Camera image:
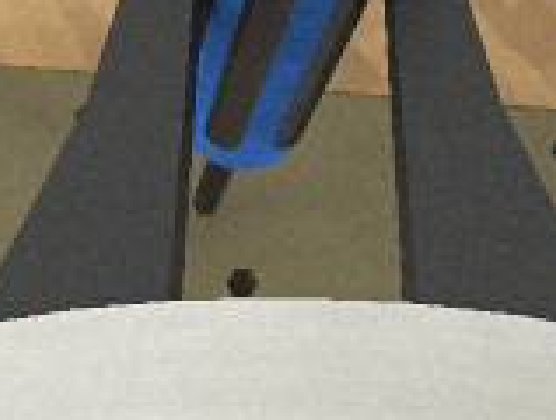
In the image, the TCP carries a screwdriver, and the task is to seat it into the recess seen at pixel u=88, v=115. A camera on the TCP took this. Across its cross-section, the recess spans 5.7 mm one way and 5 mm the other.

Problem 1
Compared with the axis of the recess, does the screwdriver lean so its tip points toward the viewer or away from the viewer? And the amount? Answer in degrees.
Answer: toward, 0.4 deg
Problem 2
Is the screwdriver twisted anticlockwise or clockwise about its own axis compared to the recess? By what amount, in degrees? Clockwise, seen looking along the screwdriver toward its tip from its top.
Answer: Hard to tell from this view: somewhere between 11.0 deg clockwise and 24.0 deg anticlockwise. A closer look or another angle would help.
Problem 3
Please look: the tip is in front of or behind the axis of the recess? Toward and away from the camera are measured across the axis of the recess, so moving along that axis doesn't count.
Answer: in front
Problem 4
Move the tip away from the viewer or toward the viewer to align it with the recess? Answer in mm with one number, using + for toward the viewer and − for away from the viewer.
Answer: -19.8
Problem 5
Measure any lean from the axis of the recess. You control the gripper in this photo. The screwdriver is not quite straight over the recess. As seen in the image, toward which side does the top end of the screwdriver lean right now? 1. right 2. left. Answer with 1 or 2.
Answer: 1
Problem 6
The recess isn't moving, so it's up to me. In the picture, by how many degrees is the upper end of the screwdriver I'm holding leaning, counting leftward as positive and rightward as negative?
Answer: -6.0°
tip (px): (205, 204)
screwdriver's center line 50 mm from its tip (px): (256, 65)
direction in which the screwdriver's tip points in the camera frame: [-0.19, 0.57, 0.80]
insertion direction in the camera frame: [-0.09, 0.57, 0.82]
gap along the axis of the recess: 1.7 mm
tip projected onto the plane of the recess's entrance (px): (205, 208)
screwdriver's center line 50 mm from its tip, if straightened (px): (220, 67)
